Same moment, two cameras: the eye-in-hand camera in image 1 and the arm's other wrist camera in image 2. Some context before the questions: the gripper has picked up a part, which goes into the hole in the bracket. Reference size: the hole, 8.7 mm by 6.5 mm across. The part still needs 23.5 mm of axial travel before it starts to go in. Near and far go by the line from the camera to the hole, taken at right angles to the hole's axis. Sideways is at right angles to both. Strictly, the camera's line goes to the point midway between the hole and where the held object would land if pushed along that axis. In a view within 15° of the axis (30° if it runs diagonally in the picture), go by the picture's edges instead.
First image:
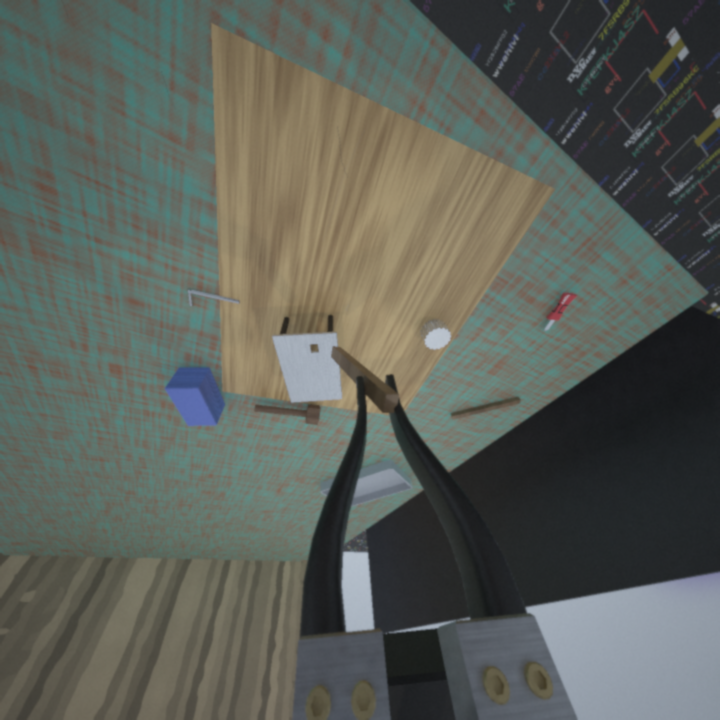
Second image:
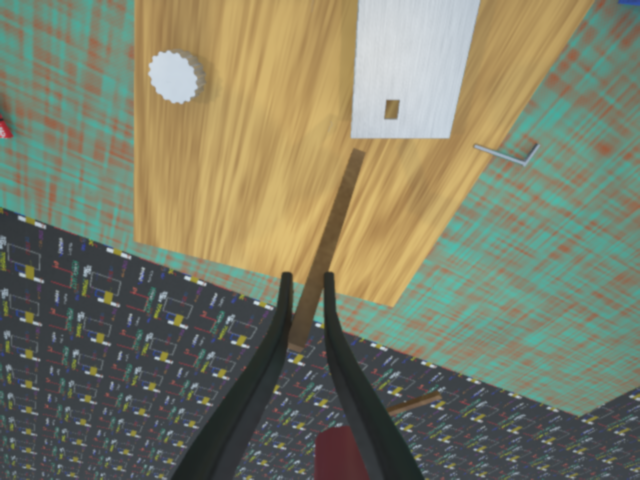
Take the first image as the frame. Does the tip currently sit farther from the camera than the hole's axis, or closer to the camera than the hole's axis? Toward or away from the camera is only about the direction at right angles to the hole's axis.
Closer
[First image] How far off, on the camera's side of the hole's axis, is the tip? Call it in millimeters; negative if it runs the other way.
16.7
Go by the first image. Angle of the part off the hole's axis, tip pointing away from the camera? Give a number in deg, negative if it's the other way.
26
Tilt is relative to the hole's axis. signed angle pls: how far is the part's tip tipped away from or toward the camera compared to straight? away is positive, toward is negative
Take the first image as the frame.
+26°
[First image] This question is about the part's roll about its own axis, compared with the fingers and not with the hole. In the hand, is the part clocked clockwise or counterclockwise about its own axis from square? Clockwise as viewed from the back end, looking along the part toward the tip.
Clockwise
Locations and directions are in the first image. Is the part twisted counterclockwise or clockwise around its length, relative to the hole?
Clockwise
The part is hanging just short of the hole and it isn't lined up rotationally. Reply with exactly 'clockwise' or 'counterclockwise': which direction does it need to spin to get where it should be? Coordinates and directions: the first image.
counterclockwise
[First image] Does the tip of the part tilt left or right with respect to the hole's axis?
Left
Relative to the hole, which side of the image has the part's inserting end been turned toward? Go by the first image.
Left
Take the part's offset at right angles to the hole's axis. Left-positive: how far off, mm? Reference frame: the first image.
-15.7 mm
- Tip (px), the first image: [335, 351]
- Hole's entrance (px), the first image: [314, 348]
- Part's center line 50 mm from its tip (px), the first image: [360, 375]
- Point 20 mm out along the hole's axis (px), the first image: [312, 365]
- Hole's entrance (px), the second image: [392, 109]
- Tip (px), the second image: [356, 156]
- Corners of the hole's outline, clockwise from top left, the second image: [386, 100], [400, 100], [397, 119], [384, 119]
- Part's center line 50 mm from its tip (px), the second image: [325, 251]
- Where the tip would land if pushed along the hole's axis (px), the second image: [352, 140]
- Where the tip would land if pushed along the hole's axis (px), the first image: [335, 332]
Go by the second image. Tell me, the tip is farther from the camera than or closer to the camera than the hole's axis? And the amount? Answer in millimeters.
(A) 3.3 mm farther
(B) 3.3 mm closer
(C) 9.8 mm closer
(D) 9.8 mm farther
A
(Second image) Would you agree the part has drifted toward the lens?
No
